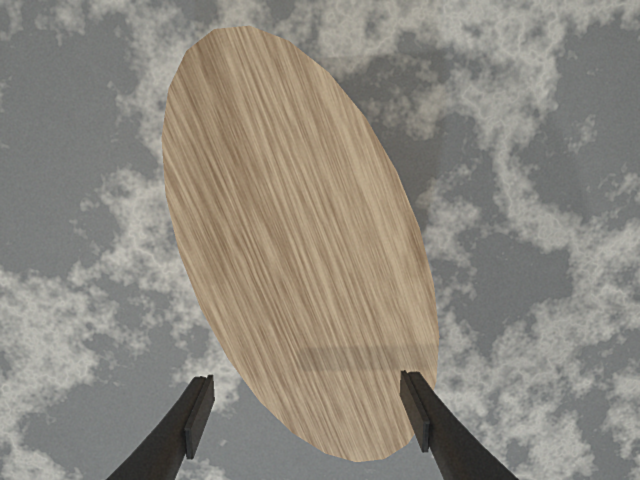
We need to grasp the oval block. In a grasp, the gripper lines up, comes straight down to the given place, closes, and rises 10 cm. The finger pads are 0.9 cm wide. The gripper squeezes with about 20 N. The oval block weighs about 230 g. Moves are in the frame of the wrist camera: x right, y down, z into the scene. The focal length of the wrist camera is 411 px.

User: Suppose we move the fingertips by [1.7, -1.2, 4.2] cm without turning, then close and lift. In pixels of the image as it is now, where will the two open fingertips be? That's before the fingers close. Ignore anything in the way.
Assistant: [284, 318] and [421, 315]

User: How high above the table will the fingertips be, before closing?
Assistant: 1.7 cm

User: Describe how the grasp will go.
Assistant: A finger hits the oval block on the way in.
